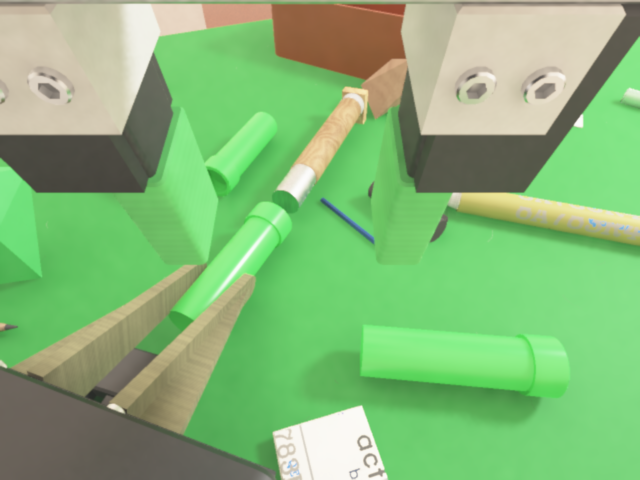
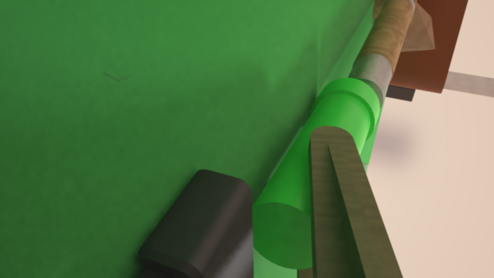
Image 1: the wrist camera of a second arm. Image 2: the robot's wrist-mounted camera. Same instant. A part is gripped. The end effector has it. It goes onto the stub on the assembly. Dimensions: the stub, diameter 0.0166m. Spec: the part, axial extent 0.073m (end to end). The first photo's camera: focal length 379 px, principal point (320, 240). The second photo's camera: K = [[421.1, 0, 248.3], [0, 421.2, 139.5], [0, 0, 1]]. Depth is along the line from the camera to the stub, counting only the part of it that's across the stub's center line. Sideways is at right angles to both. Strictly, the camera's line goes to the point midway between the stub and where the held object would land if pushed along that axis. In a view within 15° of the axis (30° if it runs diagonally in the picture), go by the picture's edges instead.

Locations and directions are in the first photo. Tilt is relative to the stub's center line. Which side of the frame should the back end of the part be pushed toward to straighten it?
Right
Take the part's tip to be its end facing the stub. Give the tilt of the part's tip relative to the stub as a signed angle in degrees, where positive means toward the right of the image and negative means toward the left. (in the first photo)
+3°
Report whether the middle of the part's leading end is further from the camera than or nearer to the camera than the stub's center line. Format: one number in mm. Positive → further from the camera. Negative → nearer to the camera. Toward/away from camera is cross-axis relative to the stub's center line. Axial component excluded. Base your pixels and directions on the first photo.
3.5
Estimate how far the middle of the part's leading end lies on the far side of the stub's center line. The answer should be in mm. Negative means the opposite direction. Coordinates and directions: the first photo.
3.5
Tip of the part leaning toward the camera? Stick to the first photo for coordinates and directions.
Yes
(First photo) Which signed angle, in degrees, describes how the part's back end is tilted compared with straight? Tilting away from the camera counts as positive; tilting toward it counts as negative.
+2°
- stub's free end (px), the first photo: (285, 202)
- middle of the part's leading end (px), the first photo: (273, 218)
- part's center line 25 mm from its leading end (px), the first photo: (249, 249)
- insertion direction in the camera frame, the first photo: [0.36, -0.67, 0.65]
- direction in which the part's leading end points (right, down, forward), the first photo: [0.41, -0.65, 0.64]
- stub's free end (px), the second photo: (361, 97)
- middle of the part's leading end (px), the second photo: (348, 106)
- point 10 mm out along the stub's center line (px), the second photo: (356, 110)
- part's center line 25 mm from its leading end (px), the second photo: (332, 138)
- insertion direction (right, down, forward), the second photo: [0.39, -0.52, 0.76]
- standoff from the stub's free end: 11.7 mm
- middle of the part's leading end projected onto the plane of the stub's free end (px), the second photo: (354, 92)
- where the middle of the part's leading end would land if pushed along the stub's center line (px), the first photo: (282, 205)
